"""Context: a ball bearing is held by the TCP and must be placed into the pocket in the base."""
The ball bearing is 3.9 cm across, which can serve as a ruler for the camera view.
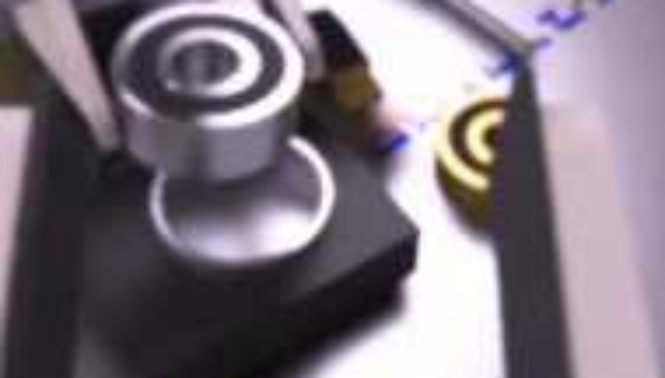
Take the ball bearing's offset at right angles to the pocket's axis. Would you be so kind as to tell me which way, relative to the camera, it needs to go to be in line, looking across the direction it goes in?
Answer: Away from the camera

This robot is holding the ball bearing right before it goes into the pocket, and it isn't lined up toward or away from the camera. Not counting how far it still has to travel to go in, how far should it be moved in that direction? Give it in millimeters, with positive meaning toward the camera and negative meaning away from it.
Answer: -2.0 mm

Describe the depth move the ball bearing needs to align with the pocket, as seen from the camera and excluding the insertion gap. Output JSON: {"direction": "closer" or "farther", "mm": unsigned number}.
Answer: {"direction": "farther", "mm": 2.0}

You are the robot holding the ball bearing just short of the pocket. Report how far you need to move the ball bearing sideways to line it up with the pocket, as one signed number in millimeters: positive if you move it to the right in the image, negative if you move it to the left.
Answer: +6.0 mm

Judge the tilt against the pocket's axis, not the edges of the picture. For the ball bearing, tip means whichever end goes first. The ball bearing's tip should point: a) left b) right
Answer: b

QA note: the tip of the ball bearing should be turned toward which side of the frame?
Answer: Right

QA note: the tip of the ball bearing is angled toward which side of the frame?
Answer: Left
